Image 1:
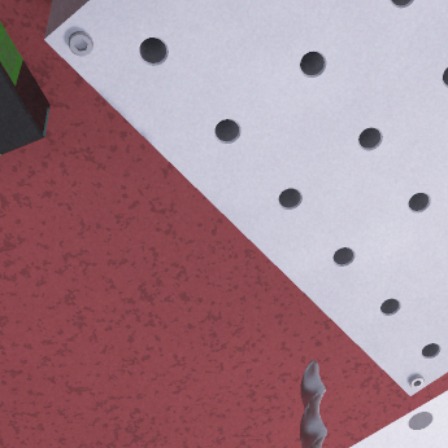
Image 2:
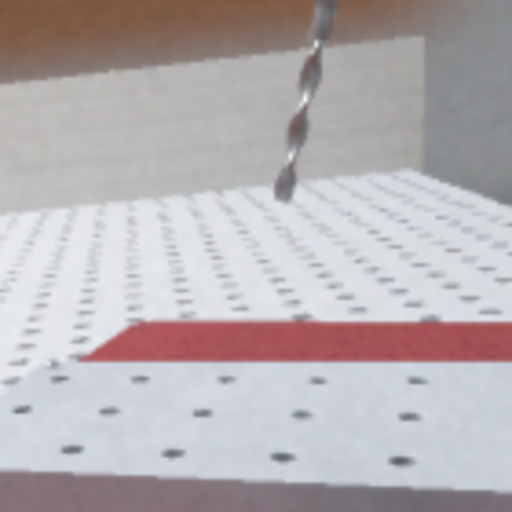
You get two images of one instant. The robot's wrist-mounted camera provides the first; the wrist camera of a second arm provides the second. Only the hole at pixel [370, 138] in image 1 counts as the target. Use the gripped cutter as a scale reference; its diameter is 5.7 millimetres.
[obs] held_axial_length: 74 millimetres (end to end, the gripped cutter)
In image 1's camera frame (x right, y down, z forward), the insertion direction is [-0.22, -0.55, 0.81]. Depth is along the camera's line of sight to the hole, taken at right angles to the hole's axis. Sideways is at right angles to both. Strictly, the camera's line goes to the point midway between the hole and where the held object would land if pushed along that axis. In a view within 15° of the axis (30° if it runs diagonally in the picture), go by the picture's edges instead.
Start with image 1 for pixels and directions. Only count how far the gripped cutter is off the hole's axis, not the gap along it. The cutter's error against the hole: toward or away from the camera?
Away

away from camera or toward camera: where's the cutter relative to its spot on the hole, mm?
away from camera, 21.0 mm

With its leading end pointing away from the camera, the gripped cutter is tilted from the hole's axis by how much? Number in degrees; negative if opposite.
14

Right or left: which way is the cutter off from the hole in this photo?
It's off to the left.

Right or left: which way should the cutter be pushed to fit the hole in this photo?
It should be pushed to the right.
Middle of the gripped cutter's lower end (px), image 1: [313, 370]
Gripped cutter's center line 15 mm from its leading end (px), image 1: [313, 411]
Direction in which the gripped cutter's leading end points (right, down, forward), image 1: [0.00, -0.42, 0.91]
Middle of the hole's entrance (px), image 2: [304, 414]
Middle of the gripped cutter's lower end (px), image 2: [281, 201]
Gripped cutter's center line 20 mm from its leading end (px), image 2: [298, 125]
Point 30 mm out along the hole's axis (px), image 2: [300, 299]
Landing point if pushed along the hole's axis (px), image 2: [288, 364]
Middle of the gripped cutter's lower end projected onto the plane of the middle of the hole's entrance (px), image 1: [275, 253]

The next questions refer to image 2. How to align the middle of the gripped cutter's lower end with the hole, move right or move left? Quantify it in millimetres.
3.7 mm right

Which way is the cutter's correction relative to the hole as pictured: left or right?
Right
